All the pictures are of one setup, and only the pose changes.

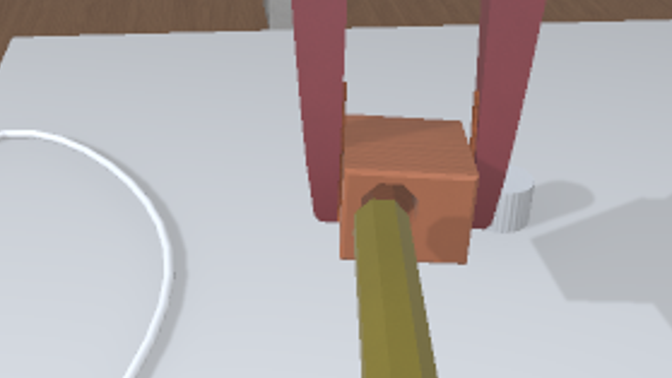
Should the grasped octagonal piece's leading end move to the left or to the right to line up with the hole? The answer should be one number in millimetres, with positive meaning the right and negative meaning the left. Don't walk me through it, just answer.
+3
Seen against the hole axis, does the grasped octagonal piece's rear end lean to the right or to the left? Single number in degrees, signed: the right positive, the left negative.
+1
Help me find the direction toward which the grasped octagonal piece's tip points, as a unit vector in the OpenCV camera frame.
[-0.09, -0.51, 0.85]

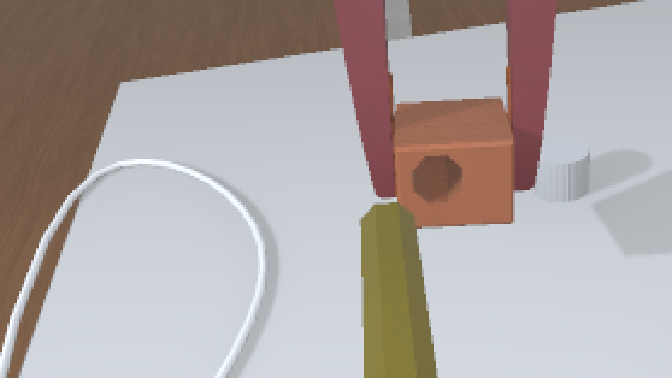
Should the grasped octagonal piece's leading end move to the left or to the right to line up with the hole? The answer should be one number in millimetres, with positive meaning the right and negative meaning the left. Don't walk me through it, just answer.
+15
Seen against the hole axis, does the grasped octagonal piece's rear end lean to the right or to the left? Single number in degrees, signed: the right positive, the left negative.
+4
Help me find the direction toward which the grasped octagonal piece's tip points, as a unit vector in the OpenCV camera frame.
[-0.07, -0.50, 0.86]

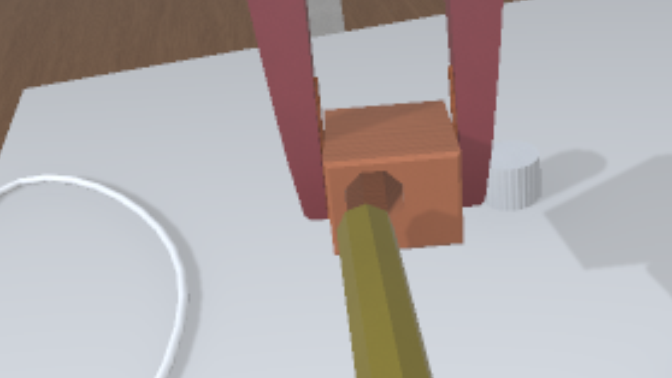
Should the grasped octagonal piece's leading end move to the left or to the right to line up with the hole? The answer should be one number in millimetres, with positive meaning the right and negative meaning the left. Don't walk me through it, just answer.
+4
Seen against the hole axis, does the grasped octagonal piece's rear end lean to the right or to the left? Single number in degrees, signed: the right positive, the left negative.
+3
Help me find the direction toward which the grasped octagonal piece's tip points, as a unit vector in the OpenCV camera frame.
[-0.14, -0.49, 0.86]

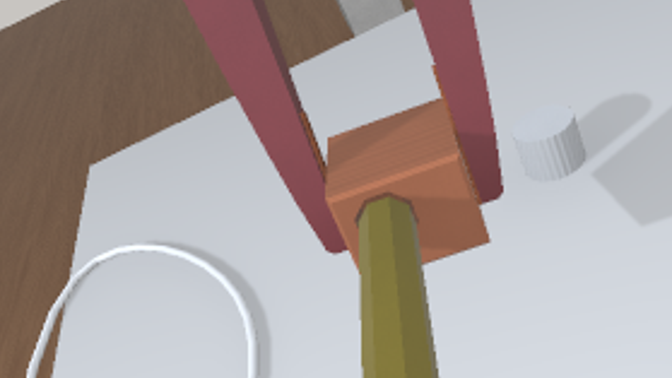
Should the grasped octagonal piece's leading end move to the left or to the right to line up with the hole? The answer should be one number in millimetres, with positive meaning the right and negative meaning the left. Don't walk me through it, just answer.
0
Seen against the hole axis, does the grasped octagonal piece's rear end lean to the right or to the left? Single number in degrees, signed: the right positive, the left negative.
0
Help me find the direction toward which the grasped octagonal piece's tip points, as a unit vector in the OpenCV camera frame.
[-0.07, -0.52, 0.85]

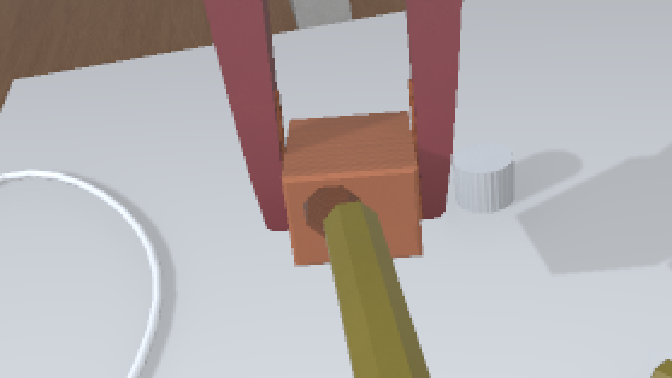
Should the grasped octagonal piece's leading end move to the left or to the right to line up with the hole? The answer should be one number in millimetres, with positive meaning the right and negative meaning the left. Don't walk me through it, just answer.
-5
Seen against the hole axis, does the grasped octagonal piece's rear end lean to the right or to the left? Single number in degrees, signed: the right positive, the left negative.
+7
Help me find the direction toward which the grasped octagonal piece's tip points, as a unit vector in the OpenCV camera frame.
[-0.19, -0.50, 0.84]
